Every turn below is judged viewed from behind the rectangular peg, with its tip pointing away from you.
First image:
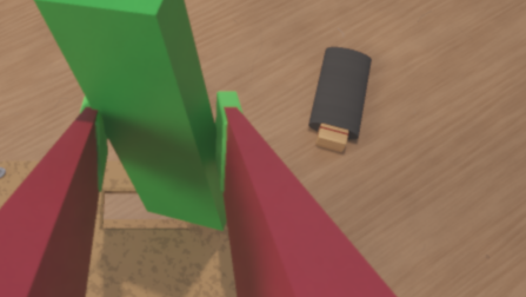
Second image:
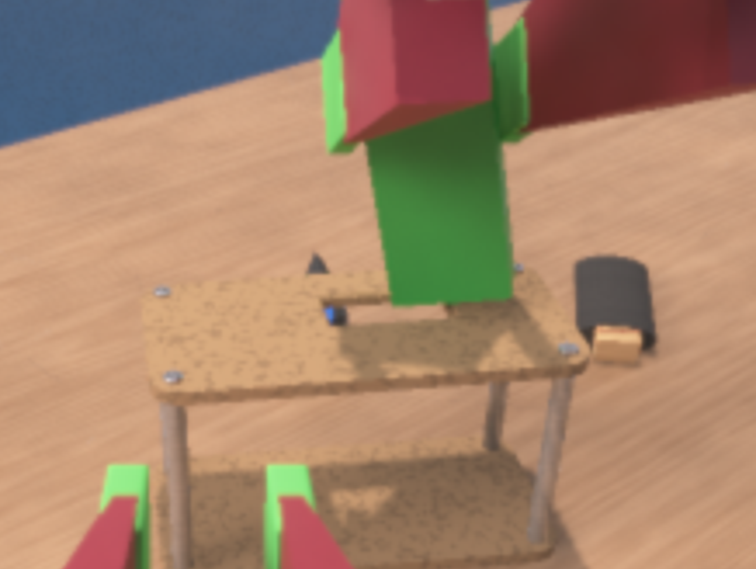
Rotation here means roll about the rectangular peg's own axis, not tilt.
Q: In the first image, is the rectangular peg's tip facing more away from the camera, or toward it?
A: Away
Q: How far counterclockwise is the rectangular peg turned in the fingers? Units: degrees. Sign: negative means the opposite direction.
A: -20
